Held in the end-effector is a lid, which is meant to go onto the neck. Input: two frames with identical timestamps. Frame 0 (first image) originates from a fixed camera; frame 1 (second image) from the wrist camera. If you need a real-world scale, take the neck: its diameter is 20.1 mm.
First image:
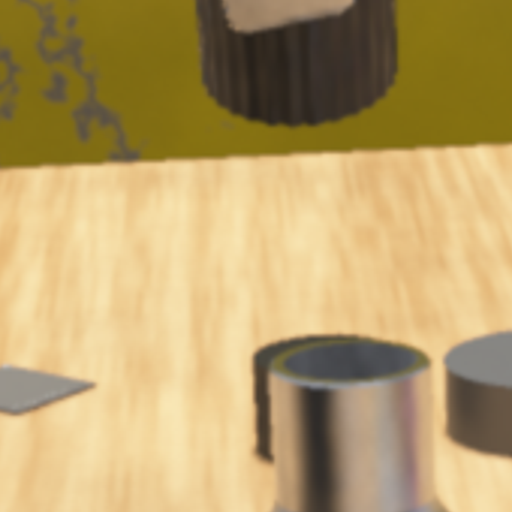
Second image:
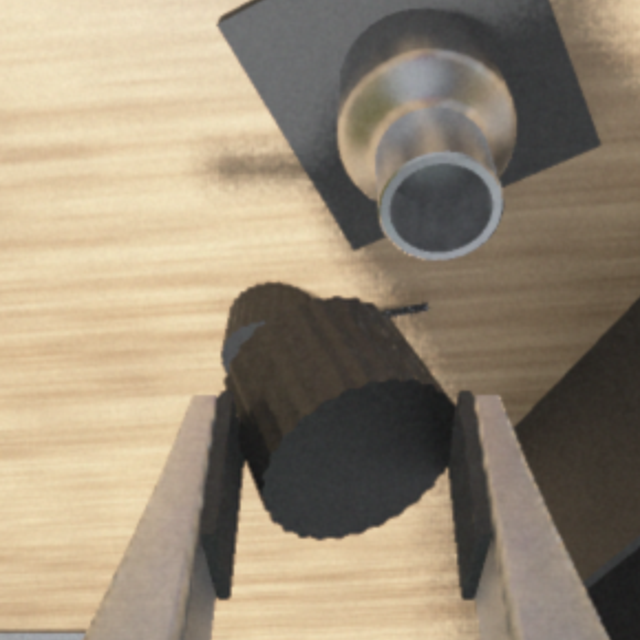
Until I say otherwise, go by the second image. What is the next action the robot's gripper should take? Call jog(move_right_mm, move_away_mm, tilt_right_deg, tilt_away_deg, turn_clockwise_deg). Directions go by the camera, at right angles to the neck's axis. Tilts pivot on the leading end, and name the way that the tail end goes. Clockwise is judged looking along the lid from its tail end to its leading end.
jog(19.6, -4.2, -22, -1, 0)
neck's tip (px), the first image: [350, 360]
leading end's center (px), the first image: [300, 71]
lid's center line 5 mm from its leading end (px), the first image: [297, 37]
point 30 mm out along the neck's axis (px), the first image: [340, 121]
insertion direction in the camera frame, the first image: [0.04, 0.95, 0.31]
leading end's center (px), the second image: [315, 375]
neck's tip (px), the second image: [441, 209]
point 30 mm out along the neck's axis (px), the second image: [463, 328]
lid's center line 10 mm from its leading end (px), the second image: [343, 426]
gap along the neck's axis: 32.5 mm
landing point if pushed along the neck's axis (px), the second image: [321, 240]
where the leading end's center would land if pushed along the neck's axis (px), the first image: [311, 319]

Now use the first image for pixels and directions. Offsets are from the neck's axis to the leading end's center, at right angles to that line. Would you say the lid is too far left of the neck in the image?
Yes

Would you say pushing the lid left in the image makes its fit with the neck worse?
Yes
